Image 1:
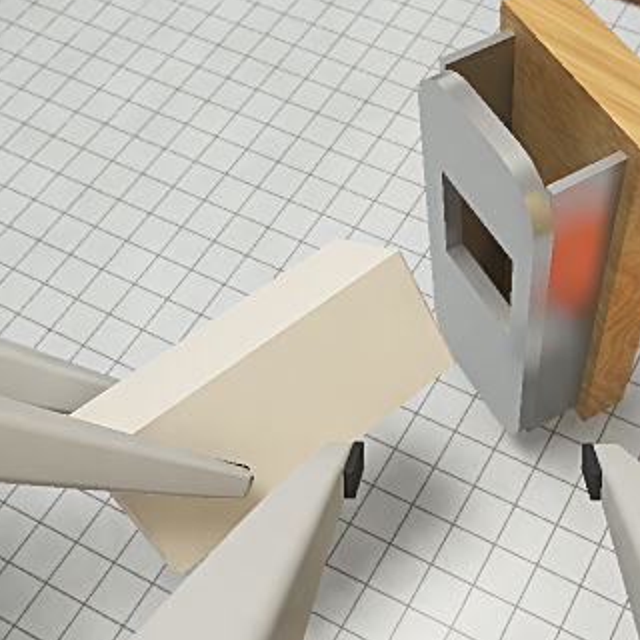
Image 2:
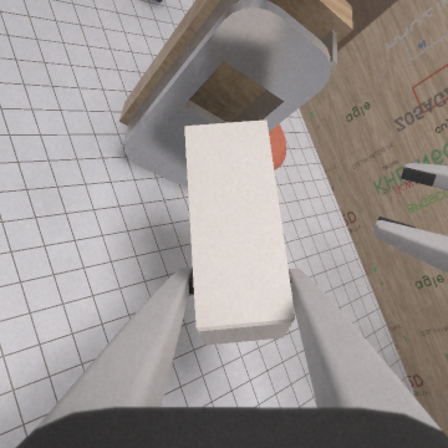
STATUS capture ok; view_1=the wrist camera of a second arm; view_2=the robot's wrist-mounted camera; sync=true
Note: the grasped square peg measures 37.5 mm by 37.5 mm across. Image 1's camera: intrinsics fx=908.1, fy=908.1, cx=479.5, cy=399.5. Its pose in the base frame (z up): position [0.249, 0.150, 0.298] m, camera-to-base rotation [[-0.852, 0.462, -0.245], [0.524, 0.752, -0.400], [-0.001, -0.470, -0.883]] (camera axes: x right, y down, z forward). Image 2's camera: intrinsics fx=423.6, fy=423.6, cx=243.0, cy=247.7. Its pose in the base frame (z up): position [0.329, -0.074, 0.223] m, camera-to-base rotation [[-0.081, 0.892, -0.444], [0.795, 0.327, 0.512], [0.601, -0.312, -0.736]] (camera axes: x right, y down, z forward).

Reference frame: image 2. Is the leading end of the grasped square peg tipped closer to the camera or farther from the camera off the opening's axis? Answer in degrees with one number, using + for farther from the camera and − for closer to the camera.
-4
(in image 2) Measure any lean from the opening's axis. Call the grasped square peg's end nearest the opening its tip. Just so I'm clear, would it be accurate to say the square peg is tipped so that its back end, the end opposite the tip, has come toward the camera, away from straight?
No
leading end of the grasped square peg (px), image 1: (397, 297)
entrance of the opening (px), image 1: (476, 255)
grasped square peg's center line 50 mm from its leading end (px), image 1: (256, 398)
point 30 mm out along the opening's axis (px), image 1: (387, 299)
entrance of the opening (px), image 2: (232, 103)
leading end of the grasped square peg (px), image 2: (226, 145)
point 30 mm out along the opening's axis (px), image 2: (227, 149)
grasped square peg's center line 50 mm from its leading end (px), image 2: (236, 238)
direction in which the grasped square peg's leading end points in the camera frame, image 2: [-0.10, -0.93, 0.36]
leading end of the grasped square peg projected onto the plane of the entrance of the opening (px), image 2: (231, 104)
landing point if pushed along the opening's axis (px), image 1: (476, 258)
